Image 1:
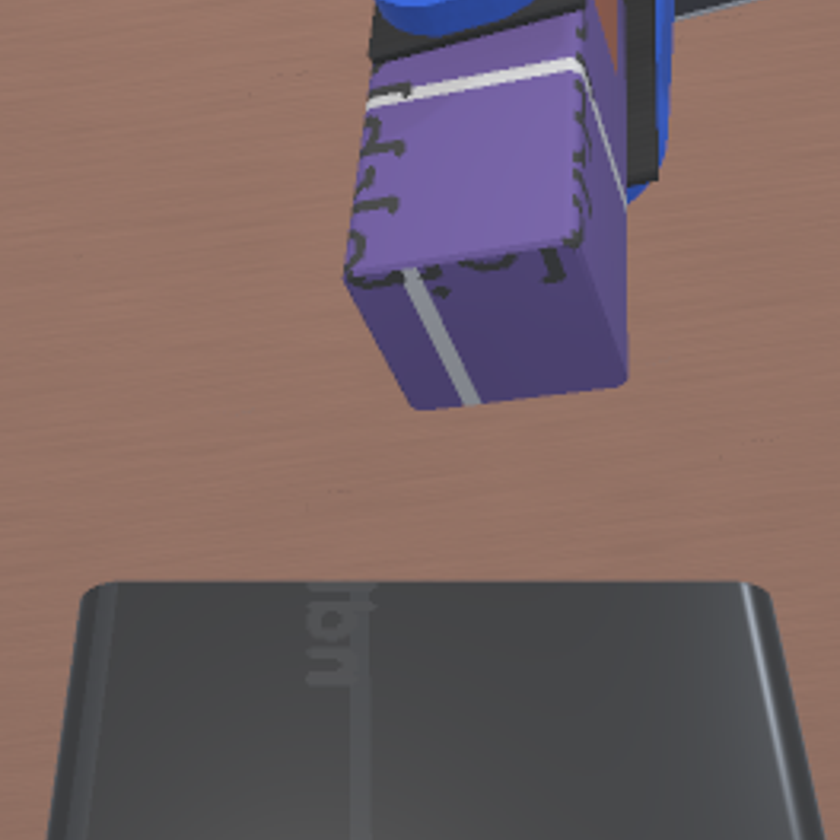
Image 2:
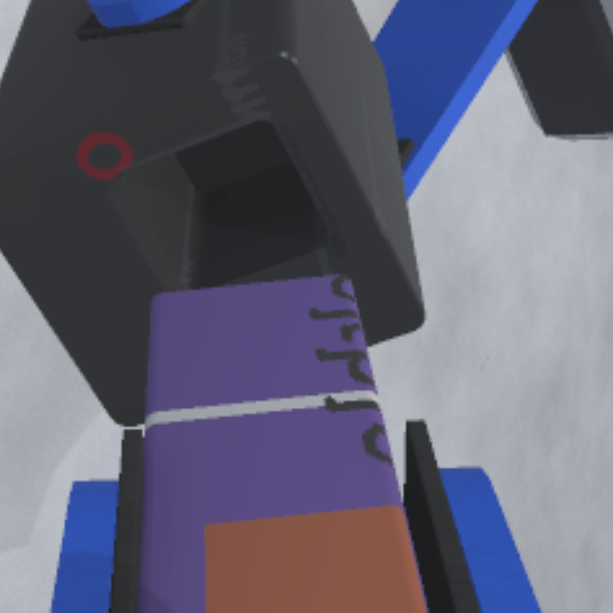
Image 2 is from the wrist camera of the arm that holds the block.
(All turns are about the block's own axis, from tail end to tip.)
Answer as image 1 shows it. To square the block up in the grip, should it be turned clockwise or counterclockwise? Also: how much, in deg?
Counterclockwise, 4.7°
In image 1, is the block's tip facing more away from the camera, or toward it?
Toward
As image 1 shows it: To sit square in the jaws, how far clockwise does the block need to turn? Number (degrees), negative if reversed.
-4.7
